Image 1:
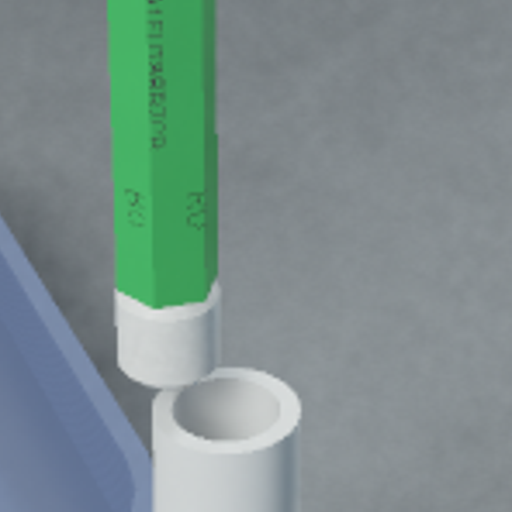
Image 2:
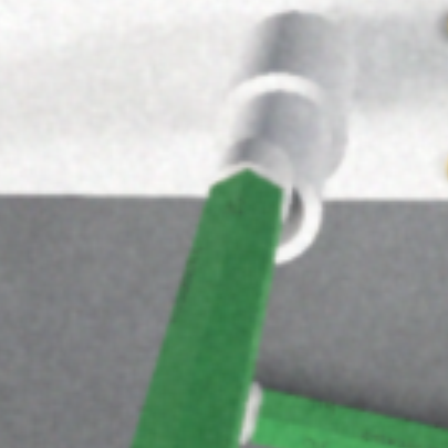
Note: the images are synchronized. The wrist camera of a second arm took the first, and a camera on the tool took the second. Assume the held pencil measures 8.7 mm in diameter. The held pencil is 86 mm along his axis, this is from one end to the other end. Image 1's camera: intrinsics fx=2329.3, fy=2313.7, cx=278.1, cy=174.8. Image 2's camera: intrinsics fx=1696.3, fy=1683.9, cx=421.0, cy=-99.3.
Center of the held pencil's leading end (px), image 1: (169, 366)
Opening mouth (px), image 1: (226, 409)
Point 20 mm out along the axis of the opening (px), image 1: (225, 207)
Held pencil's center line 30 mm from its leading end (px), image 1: (163, 55)
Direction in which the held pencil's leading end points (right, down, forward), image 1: [-0.01, 0.87, 0.50]
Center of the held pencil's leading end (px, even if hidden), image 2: (254, 171)
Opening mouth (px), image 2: (263, 212)
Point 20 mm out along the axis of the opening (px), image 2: (243, 300)
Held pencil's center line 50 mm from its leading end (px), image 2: (191, 427)
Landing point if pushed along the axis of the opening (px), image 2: (256, 164)
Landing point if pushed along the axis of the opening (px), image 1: (169, 386)

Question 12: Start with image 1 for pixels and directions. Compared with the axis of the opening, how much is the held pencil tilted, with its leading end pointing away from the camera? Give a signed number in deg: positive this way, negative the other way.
0

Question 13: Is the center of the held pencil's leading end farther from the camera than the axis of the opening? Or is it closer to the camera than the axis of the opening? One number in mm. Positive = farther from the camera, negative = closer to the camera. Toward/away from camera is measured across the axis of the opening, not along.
3.5

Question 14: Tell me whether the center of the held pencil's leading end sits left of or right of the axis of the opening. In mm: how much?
Left, 4.8 mm

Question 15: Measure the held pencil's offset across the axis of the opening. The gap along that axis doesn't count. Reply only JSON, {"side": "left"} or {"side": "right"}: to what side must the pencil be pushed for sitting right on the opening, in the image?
{"side": "right"}
